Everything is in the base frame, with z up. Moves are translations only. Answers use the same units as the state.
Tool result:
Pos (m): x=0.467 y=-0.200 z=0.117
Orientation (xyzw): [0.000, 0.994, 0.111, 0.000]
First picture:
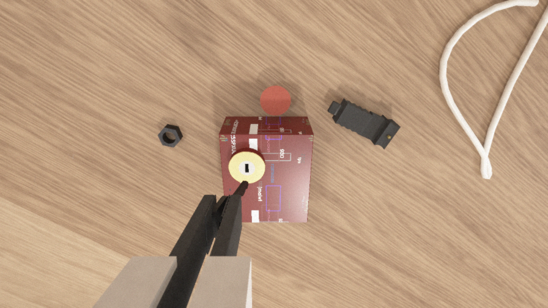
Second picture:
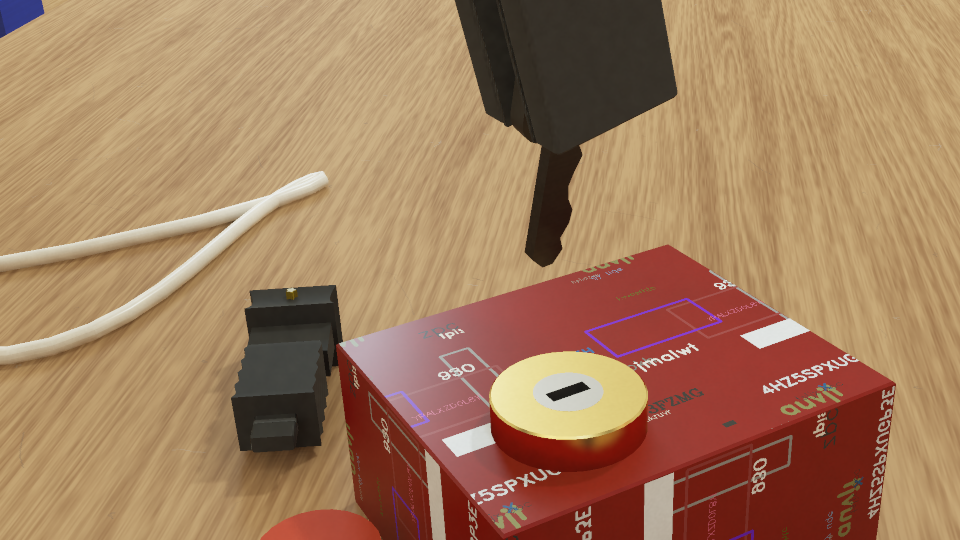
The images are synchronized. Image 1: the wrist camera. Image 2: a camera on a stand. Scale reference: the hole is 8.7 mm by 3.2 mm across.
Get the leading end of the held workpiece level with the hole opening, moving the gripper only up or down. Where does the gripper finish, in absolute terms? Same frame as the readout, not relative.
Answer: x=0.467 y=-0.200 z=0.088

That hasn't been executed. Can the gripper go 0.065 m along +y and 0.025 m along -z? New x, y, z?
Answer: x=0.467 y=-0.135 z=0.092
